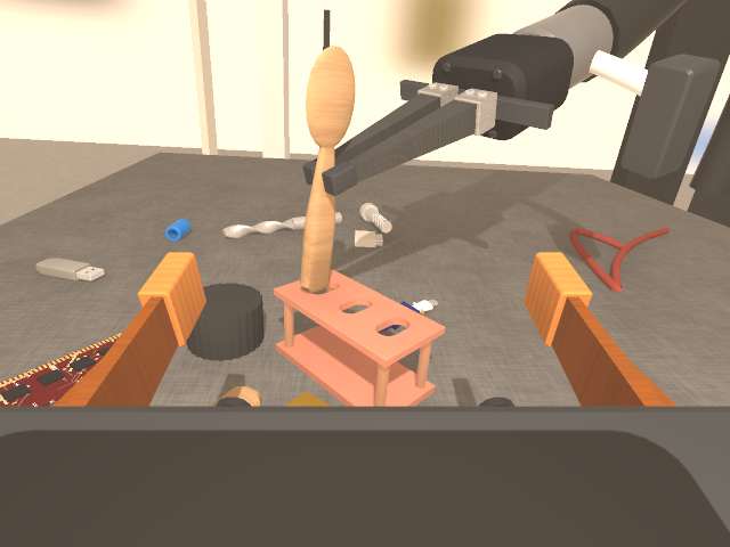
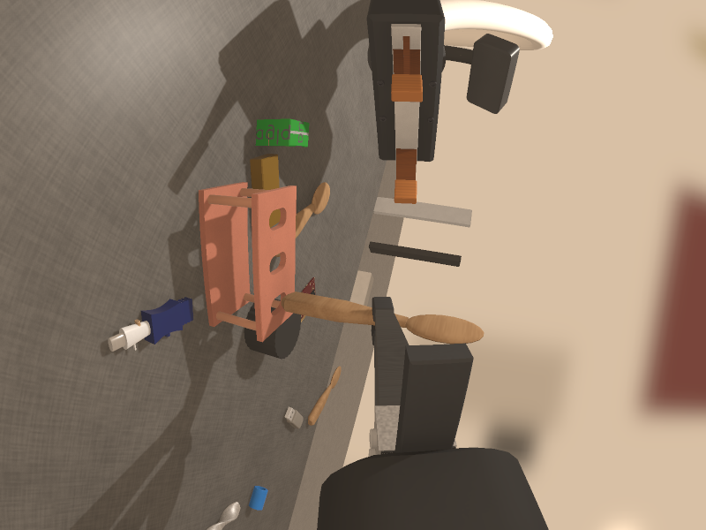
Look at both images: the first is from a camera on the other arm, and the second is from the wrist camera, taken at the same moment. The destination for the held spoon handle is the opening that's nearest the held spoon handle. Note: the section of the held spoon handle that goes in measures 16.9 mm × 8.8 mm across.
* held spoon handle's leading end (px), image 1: [314, 289]
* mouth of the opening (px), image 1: [323, 287]
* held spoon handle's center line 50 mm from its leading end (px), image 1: [322, 196]
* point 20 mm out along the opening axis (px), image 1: [324, 253]
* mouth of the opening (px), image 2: [278, 303]
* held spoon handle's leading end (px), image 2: [285, 300]
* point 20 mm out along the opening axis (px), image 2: [310, 311]
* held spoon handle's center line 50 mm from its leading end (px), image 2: [365, 315]
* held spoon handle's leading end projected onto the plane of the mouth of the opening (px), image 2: [283, 299]
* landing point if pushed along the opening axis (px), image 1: [314, 290]
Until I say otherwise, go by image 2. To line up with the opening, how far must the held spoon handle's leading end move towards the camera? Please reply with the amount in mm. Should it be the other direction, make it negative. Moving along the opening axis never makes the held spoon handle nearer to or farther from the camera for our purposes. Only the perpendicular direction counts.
5.6
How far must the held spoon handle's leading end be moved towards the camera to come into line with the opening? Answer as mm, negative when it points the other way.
5.6
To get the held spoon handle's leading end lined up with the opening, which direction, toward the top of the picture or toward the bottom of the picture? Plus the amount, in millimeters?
down, 3.0 mm
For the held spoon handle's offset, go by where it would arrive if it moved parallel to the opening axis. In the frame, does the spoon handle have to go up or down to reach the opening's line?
It has to go down in the frame.
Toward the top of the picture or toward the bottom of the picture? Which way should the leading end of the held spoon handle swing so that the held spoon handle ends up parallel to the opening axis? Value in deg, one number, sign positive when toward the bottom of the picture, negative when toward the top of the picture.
-1.4
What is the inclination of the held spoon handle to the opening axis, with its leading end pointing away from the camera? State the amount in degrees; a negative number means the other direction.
3.6
